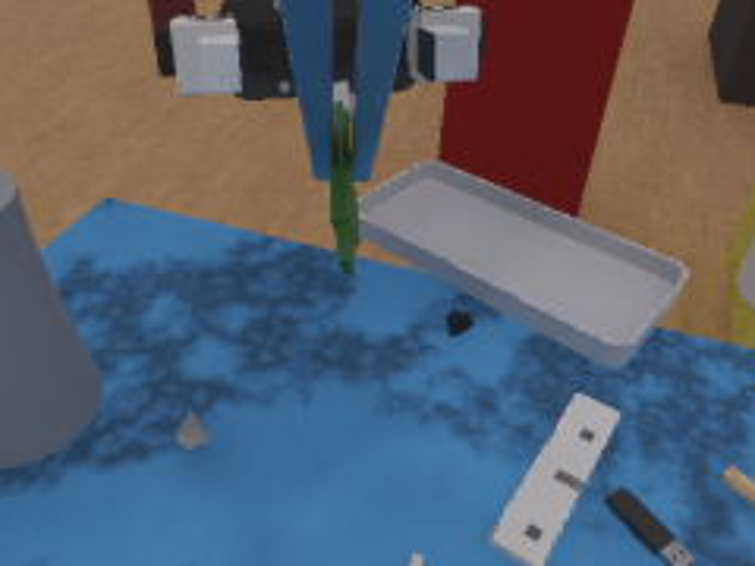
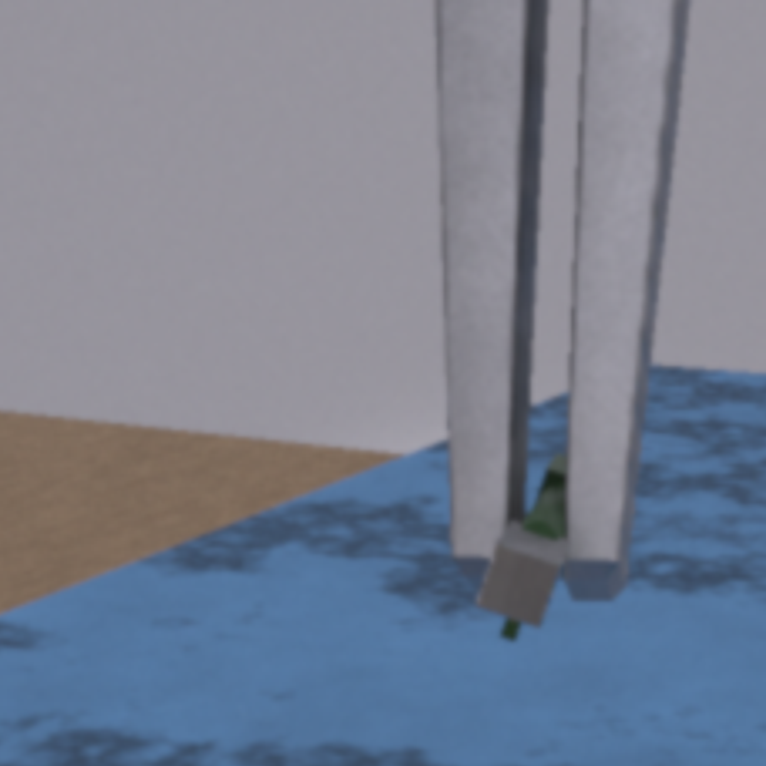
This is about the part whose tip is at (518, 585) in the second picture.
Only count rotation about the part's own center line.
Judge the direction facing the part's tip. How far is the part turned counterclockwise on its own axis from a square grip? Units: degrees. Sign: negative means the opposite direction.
-18.1
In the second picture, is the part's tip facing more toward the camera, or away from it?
toward
